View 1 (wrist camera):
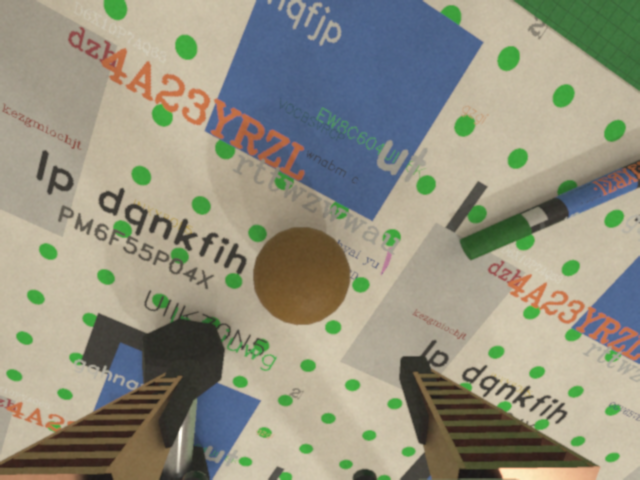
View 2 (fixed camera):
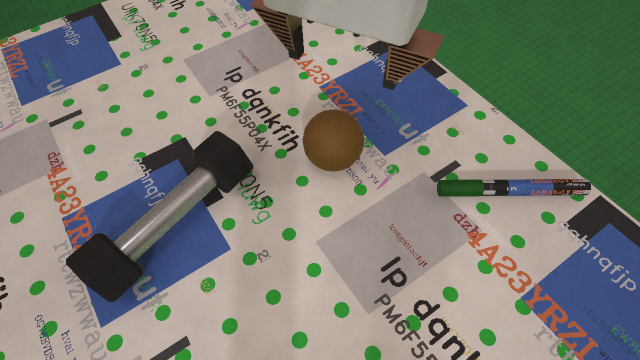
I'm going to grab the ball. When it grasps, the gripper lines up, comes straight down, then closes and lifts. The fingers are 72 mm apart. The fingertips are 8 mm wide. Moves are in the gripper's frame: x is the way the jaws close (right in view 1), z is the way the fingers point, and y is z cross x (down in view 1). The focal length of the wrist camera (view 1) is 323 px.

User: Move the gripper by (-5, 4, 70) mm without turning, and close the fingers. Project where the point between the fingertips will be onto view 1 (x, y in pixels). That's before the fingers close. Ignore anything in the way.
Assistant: (299, 288)

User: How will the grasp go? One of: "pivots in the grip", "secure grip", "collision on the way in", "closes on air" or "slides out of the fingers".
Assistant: slides out of the fingers

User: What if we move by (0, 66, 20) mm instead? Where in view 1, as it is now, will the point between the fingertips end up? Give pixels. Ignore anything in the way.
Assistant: (308, 449)

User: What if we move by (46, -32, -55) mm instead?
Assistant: (546, 447)
